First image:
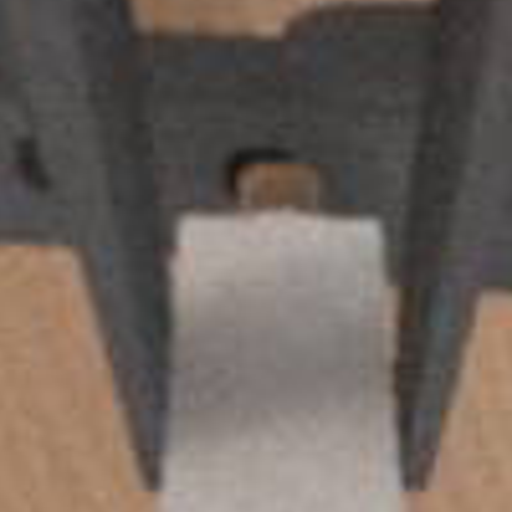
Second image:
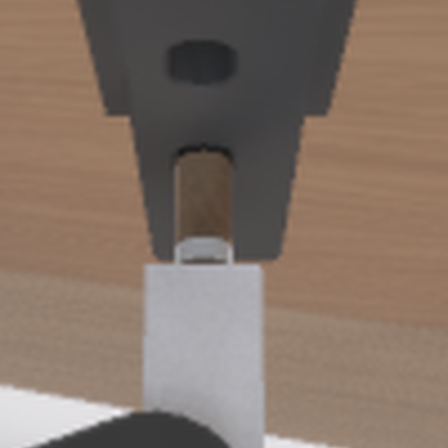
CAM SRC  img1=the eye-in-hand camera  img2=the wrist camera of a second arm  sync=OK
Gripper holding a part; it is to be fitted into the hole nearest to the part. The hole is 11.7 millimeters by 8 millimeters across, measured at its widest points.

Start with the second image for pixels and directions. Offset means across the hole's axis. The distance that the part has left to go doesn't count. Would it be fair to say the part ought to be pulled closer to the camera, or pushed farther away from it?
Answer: pushed
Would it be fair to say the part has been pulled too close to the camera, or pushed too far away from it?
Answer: pulled
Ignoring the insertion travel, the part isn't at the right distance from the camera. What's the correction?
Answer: Move it farther from the camera.
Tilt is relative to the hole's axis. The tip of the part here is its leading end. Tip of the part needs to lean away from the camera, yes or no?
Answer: No
